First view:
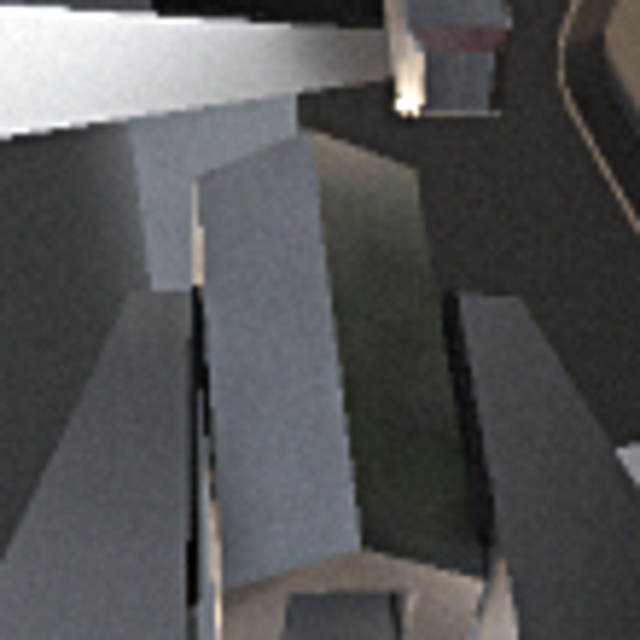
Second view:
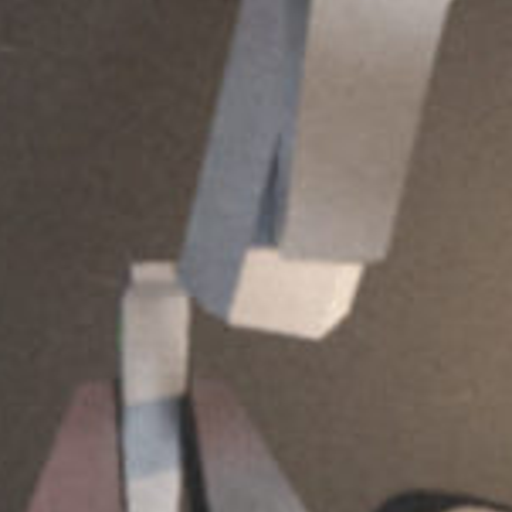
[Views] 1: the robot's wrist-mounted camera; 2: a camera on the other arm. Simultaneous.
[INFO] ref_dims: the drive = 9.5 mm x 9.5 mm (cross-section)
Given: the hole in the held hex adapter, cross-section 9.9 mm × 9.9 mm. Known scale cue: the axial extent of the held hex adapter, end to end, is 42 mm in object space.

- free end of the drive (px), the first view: [456, 81]
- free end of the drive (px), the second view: [153, 272]

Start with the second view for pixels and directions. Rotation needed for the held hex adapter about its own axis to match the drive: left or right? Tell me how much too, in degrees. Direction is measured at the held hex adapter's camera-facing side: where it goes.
right, 2 degrees
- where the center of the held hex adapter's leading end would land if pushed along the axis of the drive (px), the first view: [300, 196]
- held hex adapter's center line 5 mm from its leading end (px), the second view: [271, 264]

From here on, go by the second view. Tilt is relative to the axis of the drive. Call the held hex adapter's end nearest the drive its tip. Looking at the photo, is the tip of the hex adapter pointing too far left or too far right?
It's pointing too far left.

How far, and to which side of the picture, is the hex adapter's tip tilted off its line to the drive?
10° to the left

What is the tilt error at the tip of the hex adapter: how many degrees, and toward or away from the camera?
5° toward the camera
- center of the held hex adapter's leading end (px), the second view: [260, 299]
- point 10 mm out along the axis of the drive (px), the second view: [155, 206]
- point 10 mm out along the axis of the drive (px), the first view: [469, 149]
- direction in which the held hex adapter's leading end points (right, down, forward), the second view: [-0.17, 0.88, 0.44]
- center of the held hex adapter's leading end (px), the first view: [301, 211]
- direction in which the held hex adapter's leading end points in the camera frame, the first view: [-0.04, -0.79, 0.61]
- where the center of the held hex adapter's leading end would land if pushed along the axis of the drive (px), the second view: [259, 315]
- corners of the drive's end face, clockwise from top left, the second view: [124, 261], [177, 260], [183, 283], [127, 284]

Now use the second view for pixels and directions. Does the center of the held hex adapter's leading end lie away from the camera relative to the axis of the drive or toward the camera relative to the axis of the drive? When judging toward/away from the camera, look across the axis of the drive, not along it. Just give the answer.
toward

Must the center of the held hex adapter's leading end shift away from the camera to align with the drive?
yes
